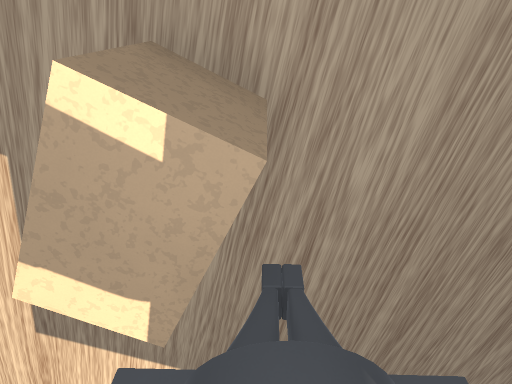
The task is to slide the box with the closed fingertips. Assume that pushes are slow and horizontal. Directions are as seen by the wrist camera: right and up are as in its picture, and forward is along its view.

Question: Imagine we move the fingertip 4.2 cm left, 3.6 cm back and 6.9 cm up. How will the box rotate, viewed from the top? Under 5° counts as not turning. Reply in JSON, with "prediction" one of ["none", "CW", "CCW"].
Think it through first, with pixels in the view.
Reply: The push goes from [280, 280] to [170, 116].
In the view, it goes mostly up.
The center of mass is at [157, 184]. Projected to the push's height, it's at [132, 223].
The push's line passes right of the center of mass.
Pushing up, right of the center of mass, turns it counterclockwise.
Answer: {"prediction": "CCW"}

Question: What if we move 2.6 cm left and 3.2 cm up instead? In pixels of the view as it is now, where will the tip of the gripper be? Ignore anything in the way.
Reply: [226, 212]

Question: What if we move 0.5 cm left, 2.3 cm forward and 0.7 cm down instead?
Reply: [269, 281]
